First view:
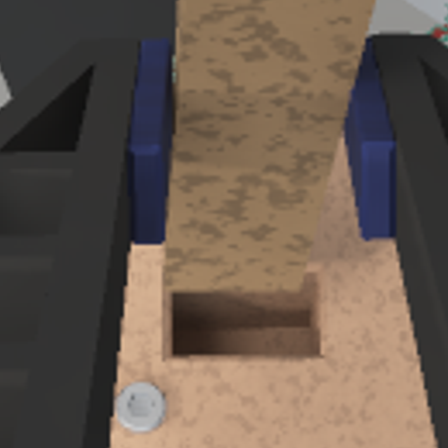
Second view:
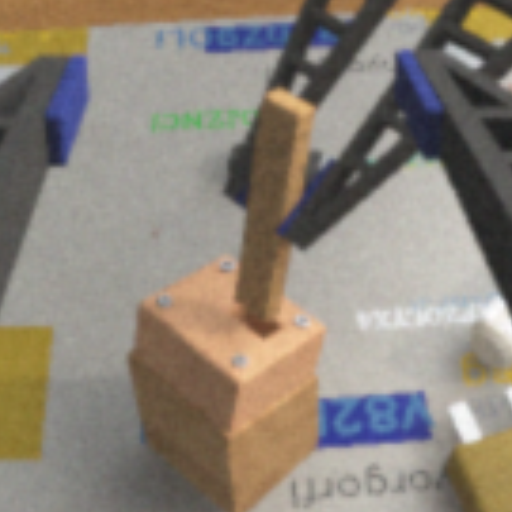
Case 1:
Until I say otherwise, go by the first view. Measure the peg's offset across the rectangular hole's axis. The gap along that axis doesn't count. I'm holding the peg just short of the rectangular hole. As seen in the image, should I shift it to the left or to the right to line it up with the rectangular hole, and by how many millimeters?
To the right, 2 mm
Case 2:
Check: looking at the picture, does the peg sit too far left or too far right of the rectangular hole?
Too far left
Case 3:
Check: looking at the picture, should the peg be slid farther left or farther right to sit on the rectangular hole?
Farther right
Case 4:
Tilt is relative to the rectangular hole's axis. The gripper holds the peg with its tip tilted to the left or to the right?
The tip is tilted to the left.
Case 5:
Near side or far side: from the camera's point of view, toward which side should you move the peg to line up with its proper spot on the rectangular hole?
Near side
